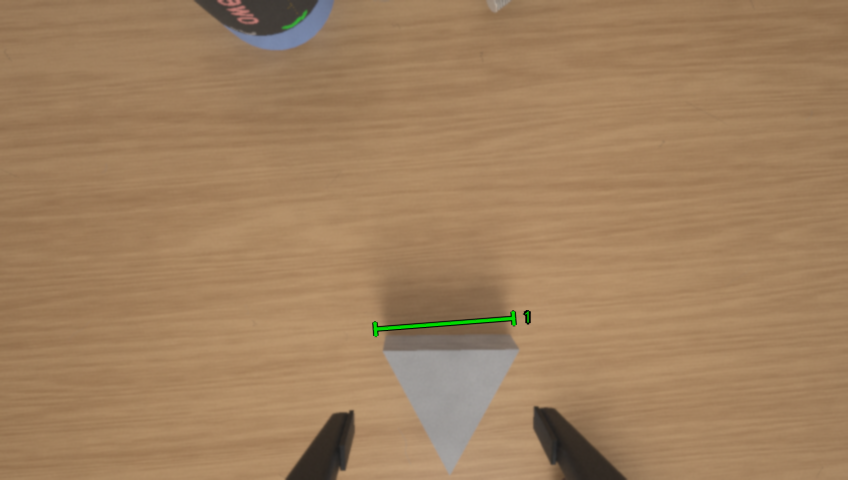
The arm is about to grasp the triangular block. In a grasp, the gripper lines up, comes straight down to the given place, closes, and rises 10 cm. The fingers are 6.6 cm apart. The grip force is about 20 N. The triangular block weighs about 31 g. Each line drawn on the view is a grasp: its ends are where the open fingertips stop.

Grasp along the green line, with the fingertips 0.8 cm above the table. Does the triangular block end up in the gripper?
No
